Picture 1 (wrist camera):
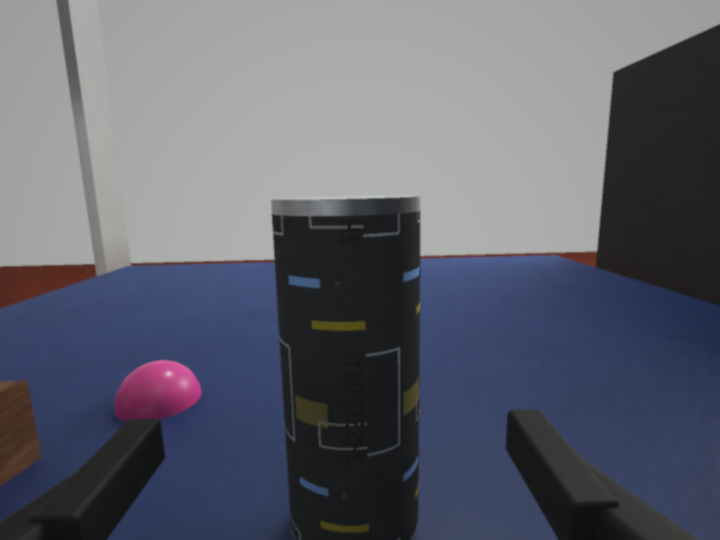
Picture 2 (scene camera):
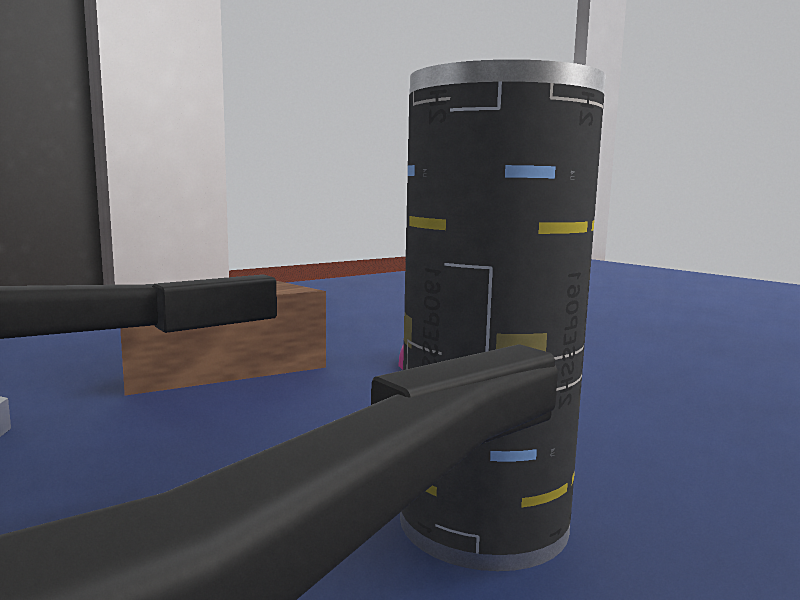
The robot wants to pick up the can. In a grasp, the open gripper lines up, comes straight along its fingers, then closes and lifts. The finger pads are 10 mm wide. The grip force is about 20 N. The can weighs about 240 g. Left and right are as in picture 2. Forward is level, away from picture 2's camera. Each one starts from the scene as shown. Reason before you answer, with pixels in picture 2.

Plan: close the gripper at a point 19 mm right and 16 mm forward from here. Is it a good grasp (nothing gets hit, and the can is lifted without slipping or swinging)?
Open fingertips: (342, 291) and (587, 355)
Their height above the table: 68 mm
Way in: clear.
The fingers overlap it by 8 mm from their tips.
They only catch its edge, so the first finger pushes it aside.
Answer: No.

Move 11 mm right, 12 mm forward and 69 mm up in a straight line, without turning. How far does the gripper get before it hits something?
Path of the gripper's tip: (368, 327) to (414, 57)
Height above the table: 68 mm to 137 mm
Nothing is in the way.
Answer: All the way

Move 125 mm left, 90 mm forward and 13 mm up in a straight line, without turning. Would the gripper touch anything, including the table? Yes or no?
Path of the gripper's tip: (368, 327) to (65, 237)
Height above the table: 68 mm to 81 mm
Nothing is in the way.
Answer: No

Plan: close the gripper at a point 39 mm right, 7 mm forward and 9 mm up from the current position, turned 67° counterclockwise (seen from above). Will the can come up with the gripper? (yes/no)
Open fingertips: (335, 298) and (670, 288)
Their height above the table: 76 mm
Way in: clear.
The fingers overlap it by 9 mm from their tips.
They meet a corner or a slope.
That's too steep for friction to hold.
Answer: no

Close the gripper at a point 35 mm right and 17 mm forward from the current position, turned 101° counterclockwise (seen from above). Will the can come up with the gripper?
Open fingertips: (377, 347) and (568, 294)
Their height above the table: 68 mm
Way in: clear.
The fingers overlap it by 23 mm from their tips.
Width at the pads: 52 mm
Once gripped, the pads press on it about 15° from head-on.
Weight: about 240 g
Center of mass: (493, 313)
The pads can hold that.
Answer: Yes

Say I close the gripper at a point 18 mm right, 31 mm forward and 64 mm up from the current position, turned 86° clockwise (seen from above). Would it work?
Open fingertips: (297, 64) and (536, 106)
Their height above the table: 132 mm
Way in: clear.
The fingers overlap it by 9 mm from their tips.
They meet a corner or a slope.
That's too steep for friction to hold.
Answer: No.

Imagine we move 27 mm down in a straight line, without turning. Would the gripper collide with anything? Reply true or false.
Path of the gripper's tip: (368, 327) to (367, 425)
Height above the table: 68 mm to 41 mm
Nothing is in the way.
Answer: false

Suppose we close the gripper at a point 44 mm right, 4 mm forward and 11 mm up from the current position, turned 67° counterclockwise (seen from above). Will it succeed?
Open fingertips: (354, 290) and (694, 281)
Their height above the table: 79 mm
Way in: clear.
The fingers overlap it by 4 mm from their tips.
They meet a corner or a slope.
That's too steep for friction to hold.
Answer: No
